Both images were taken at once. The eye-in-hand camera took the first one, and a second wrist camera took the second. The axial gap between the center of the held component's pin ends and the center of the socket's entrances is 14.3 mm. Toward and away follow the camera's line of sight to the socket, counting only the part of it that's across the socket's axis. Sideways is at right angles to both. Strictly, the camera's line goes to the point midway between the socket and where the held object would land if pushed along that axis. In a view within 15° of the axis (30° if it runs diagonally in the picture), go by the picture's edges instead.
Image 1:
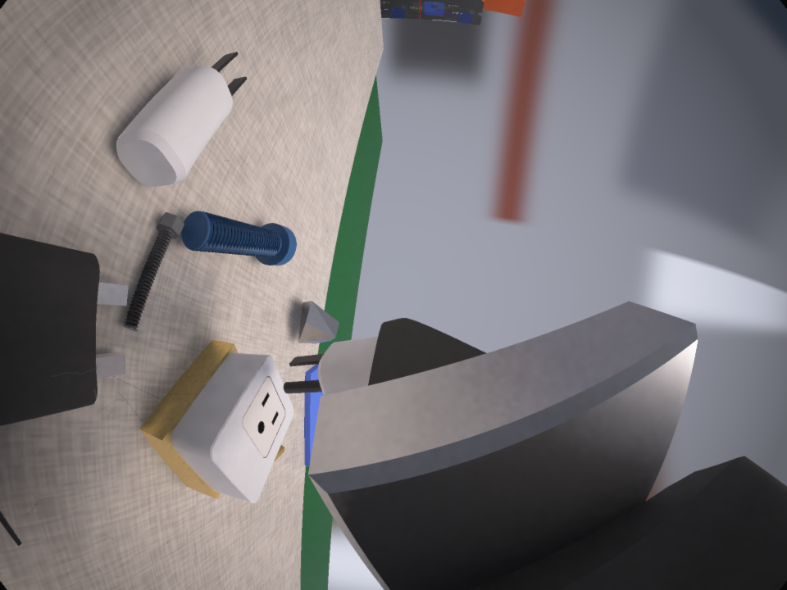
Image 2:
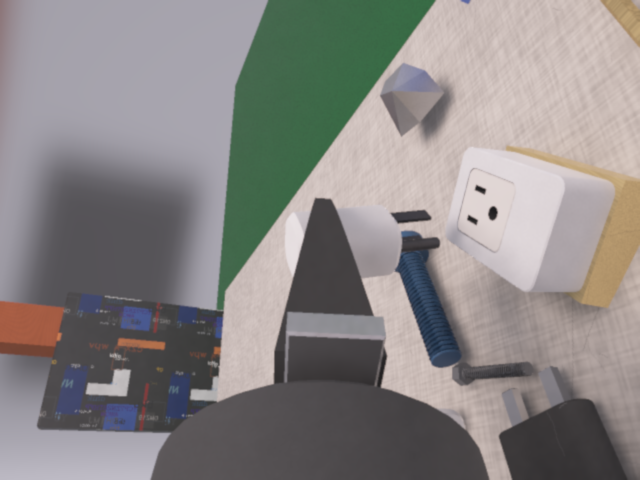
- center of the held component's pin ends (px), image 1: [291, 380]
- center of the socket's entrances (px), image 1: [266, 417]
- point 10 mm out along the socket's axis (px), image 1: [285, 420]
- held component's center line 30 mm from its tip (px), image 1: [358, 375]
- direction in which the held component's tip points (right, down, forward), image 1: [-0.97, 0.17, 0.19]
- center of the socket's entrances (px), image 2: [483, 208]
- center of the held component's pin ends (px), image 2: [431, 234]
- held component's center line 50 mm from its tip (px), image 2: [314, 247]
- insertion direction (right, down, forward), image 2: [0.95, 0.04, 0.32]
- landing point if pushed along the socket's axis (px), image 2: [461, 235]
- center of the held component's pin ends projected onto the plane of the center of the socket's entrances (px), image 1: [263, 378]
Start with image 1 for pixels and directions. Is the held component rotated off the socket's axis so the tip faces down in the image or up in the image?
down
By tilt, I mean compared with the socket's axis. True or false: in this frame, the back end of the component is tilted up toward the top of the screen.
True
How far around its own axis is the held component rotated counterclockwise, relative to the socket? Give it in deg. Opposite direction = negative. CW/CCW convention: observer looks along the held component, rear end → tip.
-12.9
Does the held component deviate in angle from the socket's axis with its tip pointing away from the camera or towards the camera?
away
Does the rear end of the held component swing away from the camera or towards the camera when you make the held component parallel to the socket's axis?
away
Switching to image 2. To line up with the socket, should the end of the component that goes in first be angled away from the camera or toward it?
away
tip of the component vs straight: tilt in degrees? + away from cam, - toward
-3.0°
